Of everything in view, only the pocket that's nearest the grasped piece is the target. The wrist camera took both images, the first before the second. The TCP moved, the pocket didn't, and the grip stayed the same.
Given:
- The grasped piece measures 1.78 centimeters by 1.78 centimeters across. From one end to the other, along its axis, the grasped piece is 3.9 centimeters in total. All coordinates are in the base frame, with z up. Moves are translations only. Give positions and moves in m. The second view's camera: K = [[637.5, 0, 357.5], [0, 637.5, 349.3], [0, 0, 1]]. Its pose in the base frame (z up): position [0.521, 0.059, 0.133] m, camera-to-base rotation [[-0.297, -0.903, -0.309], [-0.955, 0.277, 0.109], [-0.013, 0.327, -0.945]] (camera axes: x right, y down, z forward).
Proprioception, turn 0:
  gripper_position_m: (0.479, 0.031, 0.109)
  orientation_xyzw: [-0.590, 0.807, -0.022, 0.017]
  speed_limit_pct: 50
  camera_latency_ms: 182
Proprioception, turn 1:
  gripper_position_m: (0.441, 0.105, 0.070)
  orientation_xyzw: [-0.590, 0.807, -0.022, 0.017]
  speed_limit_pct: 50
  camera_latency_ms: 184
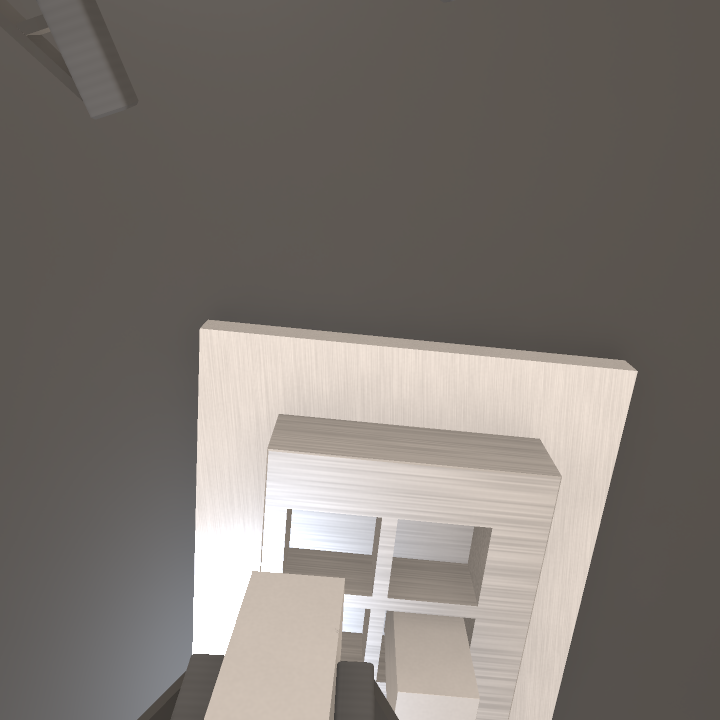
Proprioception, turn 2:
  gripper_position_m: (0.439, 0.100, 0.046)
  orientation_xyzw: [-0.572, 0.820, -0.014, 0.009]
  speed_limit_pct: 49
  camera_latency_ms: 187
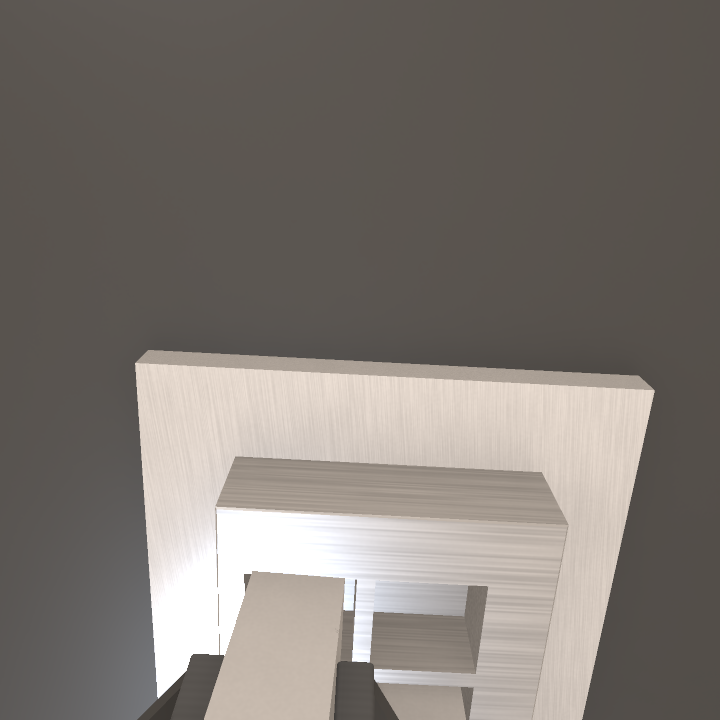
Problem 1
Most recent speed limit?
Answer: 49%

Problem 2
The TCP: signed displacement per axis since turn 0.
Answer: (-0.040, 0.069, -0.063)
